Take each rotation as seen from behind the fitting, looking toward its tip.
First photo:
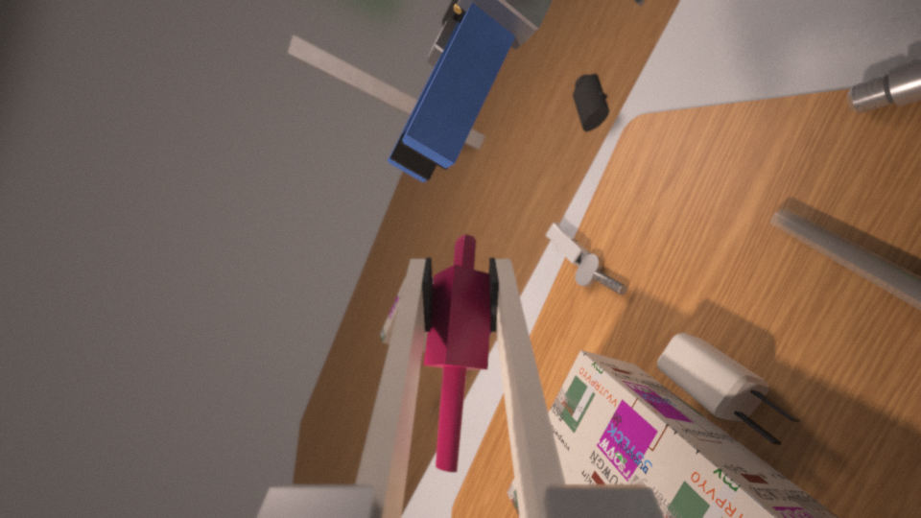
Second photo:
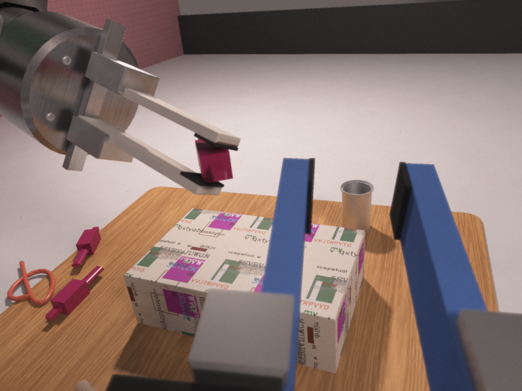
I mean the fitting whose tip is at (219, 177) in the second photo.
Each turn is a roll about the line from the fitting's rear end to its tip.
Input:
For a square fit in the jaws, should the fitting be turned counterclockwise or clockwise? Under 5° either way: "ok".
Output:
Counterclockwise
